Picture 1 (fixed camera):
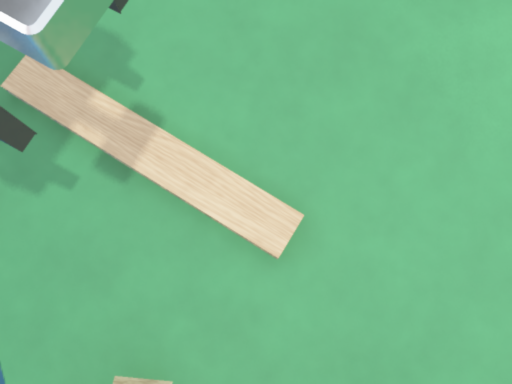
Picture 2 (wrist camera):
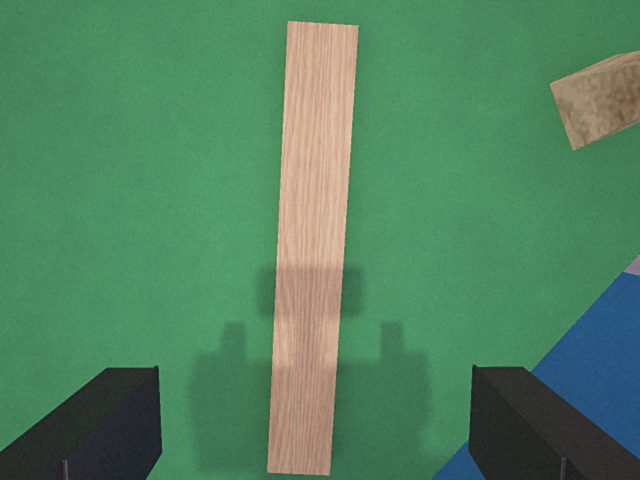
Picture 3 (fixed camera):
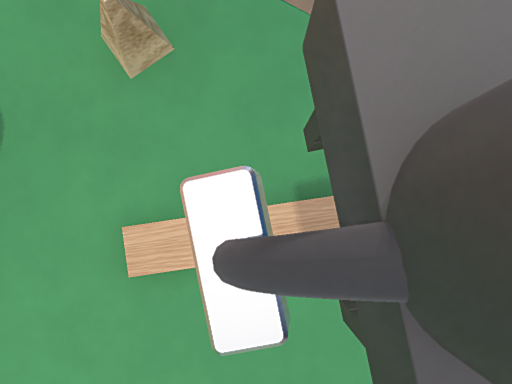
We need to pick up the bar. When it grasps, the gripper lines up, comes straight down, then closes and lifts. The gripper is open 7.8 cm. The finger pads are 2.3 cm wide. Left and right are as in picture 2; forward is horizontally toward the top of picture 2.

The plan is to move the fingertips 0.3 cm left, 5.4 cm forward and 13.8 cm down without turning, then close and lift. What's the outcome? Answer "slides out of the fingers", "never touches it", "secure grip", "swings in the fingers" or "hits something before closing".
secure grip
